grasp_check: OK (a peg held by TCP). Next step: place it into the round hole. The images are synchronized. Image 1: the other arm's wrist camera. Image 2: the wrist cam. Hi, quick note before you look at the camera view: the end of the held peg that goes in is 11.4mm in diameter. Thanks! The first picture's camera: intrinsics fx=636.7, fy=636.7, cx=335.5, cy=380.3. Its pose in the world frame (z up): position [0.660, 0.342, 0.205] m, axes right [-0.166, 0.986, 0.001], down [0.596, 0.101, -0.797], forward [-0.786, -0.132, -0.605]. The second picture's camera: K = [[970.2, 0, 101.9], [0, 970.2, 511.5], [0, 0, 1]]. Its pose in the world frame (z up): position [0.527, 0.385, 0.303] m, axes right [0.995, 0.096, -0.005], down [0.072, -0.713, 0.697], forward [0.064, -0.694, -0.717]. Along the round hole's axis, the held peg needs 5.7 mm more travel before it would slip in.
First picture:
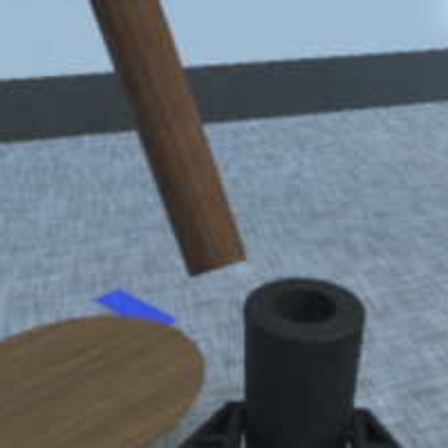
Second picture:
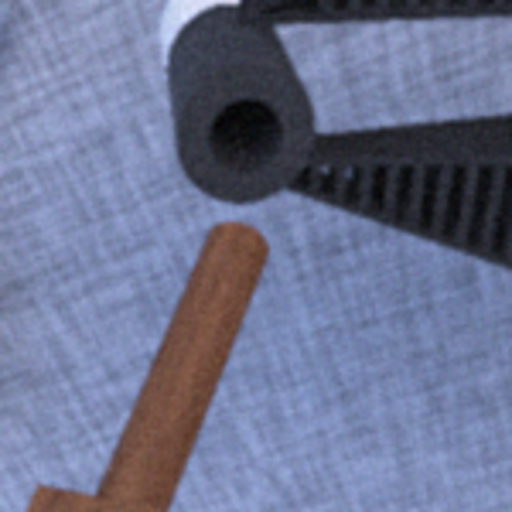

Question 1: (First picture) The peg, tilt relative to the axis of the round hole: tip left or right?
right
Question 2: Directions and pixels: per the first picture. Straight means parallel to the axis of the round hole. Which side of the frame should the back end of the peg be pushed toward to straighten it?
Right
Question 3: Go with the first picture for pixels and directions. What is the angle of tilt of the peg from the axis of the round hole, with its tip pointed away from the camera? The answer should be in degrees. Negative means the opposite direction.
-25
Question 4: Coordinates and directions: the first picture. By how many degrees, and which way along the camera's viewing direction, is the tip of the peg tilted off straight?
25° toward the camera
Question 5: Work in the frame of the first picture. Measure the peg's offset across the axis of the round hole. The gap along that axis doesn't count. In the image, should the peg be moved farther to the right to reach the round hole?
Yes
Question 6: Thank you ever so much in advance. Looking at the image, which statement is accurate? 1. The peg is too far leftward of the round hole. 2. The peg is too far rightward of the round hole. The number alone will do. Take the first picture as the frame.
1
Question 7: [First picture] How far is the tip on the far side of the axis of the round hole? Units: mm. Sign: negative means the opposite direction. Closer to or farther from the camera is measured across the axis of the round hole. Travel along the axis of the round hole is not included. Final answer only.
2.9
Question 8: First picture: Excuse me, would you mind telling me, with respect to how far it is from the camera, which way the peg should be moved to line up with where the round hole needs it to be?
Nearer the camera
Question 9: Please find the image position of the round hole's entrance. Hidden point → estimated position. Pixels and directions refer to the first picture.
(305,305)
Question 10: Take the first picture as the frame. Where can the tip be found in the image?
(218,268)
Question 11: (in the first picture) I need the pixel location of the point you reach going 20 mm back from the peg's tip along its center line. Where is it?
(181,161)
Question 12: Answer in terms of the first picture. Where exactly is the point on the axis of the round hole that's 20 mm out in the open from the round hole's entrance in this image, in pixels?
(312,205)
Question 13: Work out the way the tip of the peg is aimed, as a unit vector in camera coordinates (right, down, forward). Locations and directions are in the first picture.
[0.30, 0.93, 0.23]
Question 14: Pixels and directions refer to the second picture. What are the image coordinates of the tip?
(238,245)
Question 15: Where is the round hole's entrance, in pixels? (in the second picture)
(245,136)
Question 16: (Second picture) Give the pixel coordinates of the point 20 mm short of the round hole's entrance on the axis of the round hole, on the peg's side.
(259,181)
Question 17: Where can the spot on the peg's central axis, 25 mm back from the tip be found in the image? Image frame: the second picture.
(191,357)
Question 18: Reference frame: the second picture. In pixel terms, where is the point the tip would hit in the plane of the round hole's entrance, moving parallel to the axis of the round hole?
(234,232)
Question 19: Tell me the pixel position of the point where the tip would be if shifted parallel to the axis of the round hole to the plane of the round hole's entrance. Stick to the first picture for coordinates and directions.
(219,295)
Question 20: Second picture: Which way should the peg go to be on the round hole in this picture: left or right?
right
